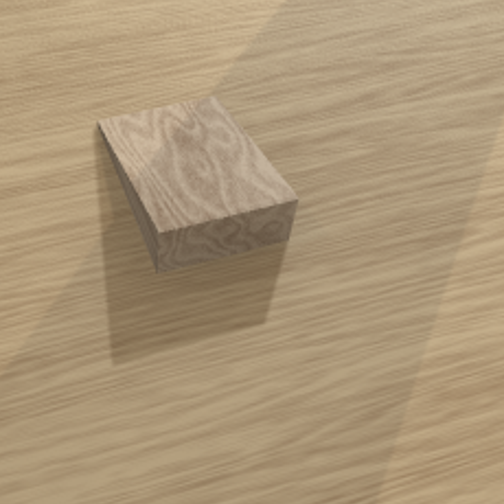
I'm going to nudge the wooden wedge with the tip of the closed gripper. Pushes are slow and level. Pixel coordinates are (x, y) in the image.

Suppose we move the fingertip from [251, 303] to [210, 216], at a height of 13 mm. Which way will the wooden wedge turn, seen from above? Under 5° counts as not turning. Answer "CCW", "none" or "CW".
none
